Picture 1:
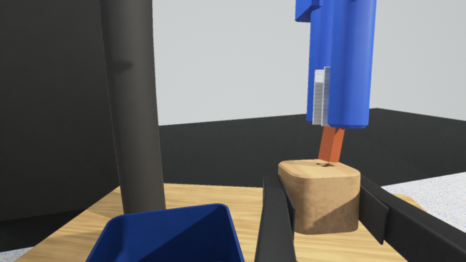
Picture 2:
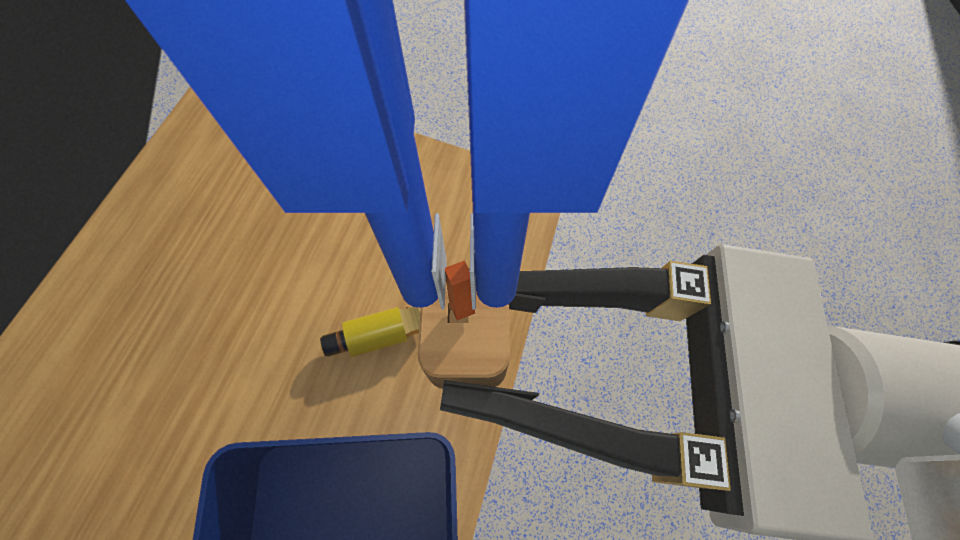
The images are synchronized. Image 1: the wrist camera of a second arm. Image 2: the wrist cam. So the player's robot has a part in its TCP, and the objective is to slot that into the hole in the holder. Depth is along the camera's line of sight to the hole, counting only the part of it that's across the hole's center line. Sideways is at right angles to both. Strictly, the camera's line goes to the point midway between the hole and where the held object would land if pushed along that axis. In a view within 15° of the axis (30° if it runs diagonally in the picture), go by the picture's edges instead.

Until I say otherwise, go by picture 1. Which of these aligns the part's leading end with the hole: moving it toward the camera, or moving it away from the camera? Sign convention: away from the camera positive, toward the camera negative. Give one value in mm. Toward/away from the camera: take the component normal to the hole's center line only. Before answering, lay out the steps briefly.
Picture 1: tip at (328, 160), hole at (325, 164)
Picture 2: tip at (462, 309), hole at (458, 312)
Let g be the gap along the axis, d the offset away from picture 1's camera, and s the offset to the right in picture 1
s ≈ 1.2 mm
In picture 1 it looks 2.2 mm out along the axis: 0.97 g + 0.23 d = 2.2
In picture 2 it looks 1.7 mm across the axis (right is positive): -0.79 d + 0.62 s = 1.7
Solving: g = 2.6 mm, d = -1.2 mm
Answer: 1.2
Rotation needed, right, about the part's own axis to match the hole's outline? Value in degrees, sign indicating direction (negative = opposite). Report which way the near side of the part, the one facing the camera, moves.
-24
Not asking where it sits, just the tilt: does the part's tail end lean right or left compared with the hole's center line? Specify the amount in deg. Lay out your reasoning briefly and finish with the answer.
Tip at (328, 160)
10 mm back along its center line: (331, 141)
If it were straight, that would be at (328, 141)
The difference has a component of 3.0 px right
At about 2.09 px/mm, that's 3.0 / 2.09 = 1.4 mm
Its tail end leans asin(1.4 / 10) = 8° that way, so its tip points left
Answer: Right, 8 degrees
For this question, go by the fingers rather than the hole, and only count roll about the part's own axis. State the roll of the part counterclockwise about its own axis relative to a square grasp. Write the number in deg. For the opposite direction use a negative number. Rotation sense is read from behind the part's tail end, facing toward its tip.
24
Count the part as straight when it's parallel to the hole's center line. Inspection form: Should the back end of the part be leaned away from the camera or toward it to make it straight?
The back end should be leaned 5° toward the camera.
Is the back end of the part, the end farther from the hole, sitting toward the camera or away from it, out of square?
Away from it
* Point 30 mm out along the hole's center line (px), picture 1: (327, 107)
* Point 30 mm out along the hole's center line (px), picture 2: (453, 282)
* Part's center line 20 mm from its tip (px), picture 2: (459, 279)
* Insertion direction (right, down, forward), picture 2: [0.00, 0.40, 0.92]
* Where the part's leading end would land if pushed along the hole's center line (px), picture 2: (462, 311)
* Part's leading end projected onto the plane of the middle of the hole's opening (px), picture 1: (328, 165)
